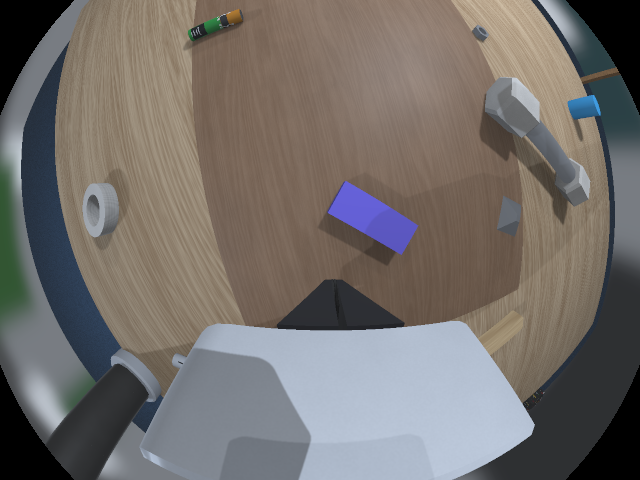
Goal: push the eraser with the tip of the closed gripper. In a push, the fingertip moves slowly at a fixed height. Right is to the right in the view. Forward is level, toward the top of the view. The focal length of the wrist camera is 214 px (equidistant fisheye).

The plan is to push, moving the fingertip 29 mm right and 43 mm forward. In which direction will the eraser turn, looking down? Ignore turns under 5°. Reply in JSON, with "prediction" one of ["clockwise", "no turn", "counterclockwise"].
{"prediction": "counterclockwise"}

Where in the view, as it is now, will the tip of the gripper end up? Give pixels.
[377, 225]
